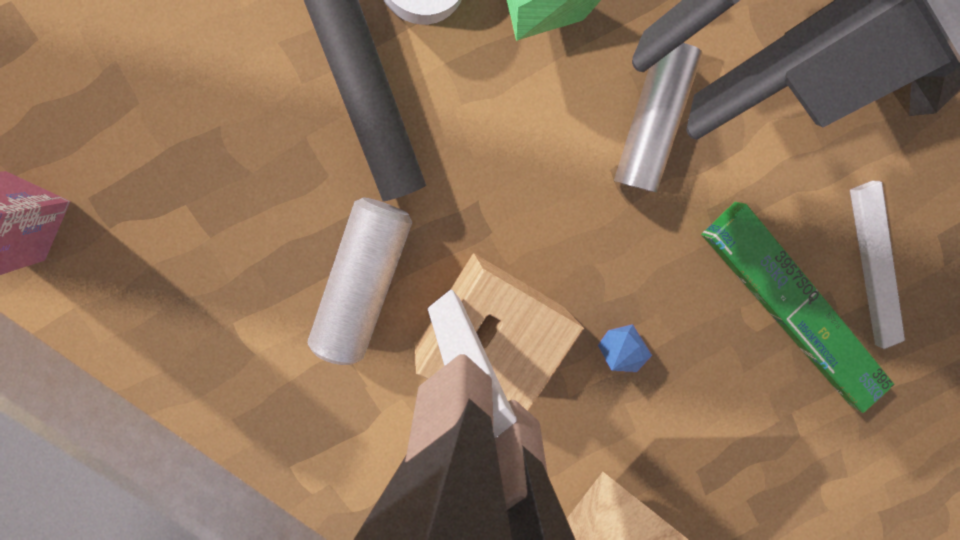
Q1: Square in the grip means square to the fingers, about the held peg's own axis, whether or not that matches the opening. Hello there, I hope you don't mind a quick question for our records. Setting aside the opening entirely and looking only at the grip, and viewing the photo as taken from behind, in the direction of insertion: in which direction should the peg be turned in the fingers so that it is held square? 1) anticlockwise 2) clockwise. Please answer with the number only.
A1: 1
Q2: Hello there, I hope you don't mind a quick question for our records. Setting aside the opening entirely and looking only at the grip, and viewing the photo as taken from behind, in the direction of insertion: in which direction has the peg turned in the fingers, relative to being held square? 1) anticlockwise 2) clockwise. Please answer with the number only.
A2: 2
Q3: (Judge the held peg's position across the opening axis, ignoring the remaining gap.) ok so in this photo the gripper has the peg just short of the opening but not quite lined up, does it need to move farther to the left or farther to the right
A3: farther to the right
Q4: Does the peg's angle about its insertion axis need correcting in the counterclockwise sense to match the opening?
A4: Yes.
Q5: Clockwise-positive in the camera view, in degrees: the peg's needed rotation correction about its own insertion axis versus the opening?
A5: -20°
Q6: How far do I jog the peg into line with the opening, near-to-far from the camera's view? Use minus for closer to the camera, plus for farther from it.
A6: +14.2 mm
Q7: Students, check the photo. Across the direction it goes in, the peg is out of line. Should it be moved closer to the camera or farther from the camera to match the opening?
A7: Farther
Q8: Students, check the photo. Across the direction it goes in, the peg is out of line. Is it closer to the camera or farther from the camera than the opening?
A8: Closer
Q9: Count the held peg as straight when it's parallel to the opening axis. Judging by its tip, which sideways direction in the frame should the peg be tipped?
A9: Right
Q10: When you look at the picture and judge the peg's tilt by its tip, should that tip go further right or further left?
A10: The tip should go further right.
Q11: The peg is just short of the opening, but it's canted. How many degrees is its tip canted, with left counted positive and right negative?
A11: +2°
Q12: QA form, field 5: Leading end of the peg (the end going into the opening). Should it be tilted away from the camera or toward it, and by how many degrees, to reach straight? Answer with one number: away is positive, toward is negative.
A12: 5°
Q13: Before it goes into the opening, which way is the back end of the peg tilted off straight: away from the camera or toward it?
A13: The back end is tilted 5° away from the camera.
